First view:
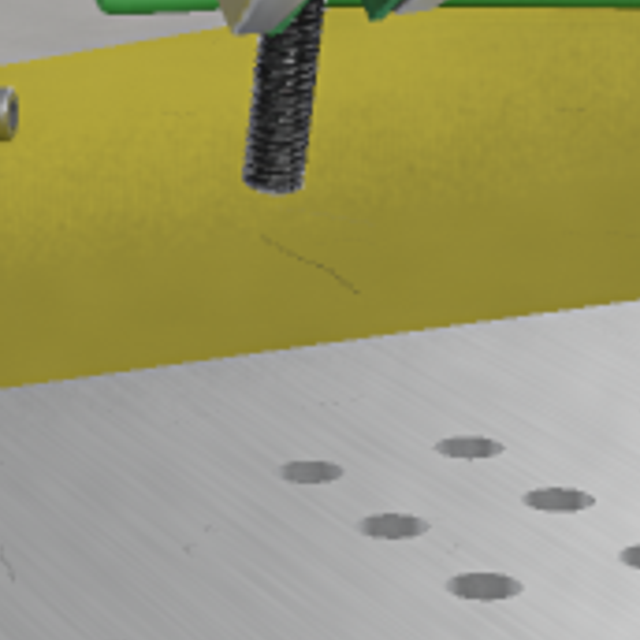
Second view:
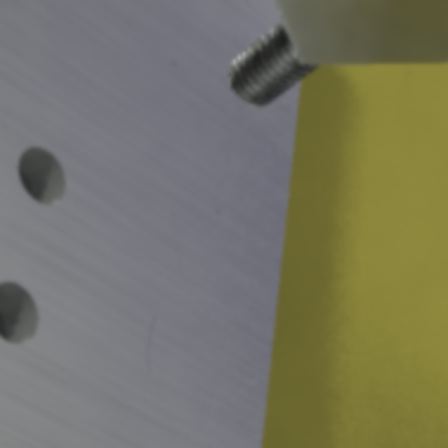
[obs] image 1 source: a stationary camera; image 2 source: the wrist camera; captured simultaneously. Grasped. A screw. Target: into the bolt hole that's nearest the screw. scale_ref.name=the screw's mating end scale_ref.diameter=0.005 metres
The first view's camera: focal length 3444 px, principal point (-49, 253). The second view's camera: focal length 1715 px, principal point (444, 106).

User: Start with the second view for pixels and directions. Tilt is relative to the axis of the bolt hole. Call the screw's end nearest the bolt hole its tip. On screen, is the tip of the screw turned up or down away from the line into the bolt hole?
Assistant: down
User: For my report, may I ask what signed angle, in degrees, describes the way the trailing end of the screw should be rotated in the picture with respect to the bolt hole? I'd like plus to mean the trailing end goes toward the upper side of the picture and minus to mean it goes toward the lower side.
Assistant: -9°
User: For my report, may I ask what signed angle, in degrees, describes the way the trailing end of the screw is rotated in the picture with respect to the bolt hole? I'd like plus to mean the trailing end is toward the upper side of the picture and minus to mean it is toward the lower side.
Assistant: +9°
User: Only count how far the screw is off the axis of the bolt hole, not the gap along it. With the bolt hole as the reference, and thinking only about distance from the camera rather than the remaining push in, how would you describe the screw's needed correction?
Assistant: Closer to the camera
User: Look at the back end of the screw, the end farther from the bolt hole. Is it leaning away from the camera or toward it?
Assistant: Toward it
